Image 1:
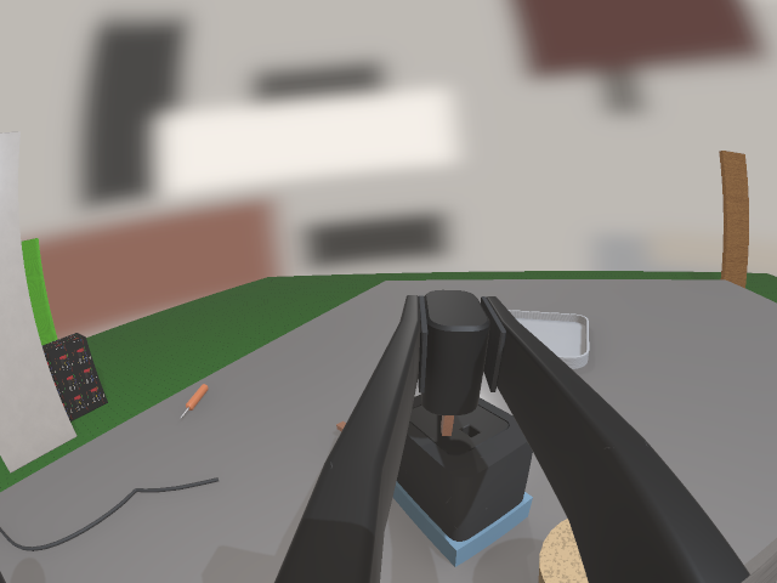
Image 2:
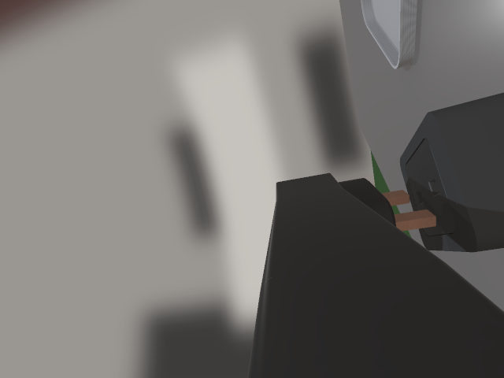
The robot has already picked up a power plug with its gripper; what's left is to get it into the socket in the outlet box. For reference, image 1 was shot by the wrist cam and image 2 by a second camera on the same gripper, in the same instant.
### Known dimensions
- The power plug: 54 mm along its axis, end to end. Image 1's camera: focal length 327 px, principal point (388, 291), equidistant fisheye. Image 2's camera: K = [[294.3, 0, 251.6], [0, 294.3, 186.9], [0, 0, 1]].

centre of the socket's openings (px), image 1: (454, 420)
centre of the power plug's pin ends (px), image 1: (444, 415)
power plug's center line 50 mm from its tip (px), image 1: (453, 315)
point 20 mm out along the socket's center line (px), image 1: (454, 383)
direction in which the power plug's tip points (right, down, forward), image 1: [0.00, 0.94, 0.33]
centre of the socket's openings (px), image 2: (425, 192)
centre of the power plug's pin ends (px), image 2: (418, 205)
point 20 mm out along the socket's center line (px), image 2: (373, 202)
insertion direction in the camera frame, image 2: [0.94, -0.22, -0.26]
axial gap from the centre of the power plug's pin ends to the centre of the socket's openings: 3 mm
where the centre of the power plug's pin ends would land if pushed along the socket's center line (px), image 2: (427, 204)
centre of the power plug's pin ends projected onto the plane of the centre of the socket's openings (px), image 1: (444, 421)
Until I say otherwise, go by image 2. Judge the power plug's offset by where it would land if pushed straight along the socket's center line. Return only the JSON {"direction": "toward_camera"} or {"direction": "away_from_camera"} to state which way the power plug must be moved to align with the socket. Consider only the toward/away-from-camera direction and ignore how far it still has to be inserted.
{"direction": "toward_camera"}
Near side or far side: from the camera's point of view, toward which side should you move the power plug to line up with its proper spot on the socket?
Near side
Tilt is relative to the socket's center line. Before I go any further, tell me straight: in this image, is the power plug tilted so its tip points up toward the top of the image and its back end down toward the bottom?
No
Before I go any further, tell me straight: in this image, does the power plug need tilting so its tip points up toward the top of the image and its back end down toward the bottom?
Yes
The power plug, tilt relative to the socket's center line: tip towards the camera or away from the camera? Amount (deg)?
away, 8 degrees
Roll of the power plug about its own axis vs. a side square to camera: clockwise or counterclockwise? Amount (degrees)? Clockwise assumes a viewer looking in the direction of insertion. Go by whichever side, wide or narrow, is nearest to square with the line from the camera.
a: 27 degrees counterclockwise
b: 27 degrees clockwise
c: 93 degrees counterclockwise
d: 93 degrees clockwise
b
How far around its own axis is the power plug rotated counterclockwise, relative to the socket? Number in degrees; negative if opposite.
-32
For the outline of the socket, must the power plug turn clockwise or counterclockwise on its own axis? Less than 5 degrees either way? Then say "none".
counterclockwise
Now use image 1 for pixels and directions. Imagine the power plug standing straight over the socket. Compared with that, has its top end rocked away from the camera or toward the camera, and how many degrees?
Toward the camera, 6 degrees.
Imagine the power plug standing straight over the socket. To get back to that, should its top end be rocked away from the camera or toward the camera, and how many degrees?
Away from the camera, 6 degrees.
